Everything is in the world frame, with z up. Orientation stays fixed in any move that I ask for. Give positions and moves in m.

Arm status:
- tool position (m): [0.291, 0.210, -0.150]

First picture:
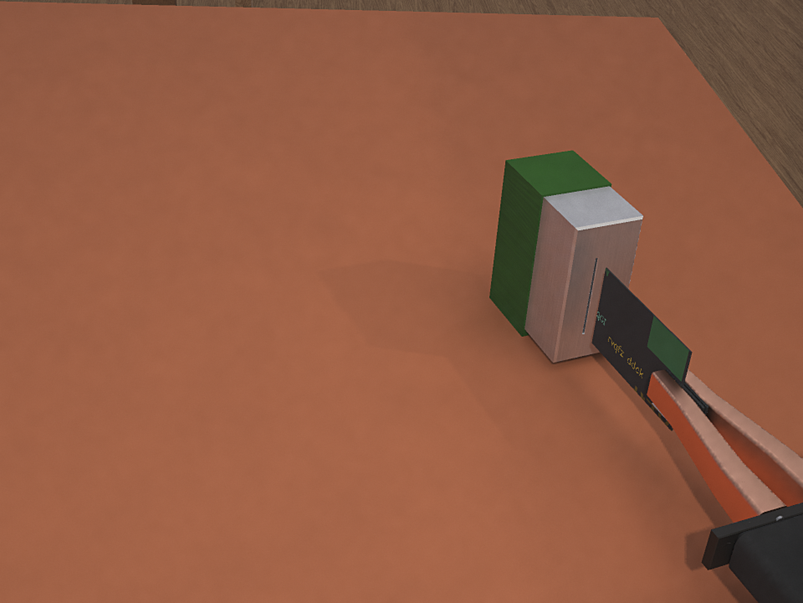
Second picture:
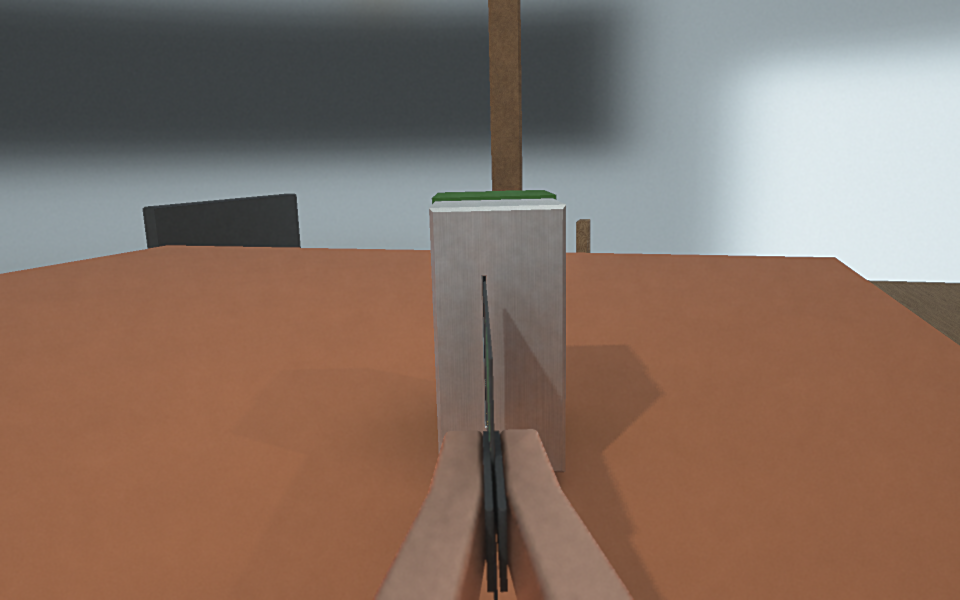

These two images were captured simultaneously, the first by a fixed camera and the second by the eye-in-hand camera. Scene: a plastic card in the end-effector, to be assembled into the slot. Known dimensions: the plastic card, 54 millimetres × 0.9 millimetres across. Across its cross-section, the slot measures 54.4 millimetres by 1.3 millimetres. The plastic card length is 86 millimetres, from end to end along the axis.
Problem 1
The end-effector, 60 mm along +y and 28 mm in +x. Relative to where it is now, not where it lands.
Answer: [0.028, 0.060, 0.000]
